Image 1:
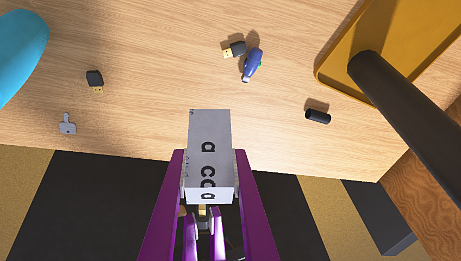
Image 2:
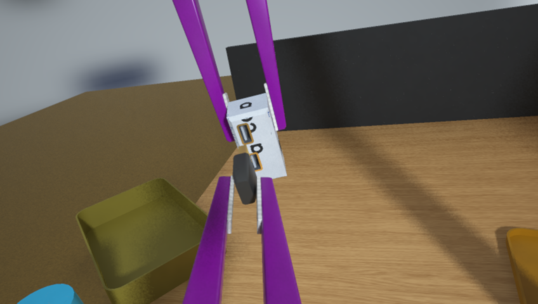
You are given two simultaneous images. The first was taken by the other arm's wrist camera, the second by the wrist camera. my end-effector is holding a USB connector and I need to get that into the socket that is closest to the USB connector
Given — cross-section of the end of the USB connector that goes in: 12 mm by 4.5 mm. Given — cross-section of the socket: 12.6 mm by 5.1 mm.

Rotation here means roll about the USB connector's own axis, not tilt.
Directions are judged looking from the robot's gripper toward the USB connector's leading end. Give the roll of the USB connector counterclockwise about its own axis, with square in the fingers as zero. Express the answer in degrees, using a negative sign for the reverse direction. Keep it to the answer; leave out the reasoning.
+17
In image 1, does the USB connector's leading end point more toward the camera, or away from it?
Toward
